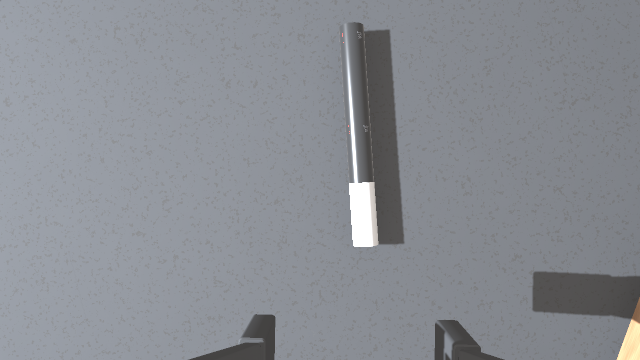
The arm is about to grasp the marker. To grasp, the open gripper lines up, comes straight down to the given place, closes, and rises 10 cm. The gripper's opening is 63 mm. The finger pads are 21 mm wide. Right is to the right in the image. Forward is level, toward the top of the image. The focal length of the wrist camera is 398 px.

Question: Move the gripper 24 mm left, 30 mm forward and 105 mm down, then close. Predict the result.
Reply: A finger hits the marker on the way in.
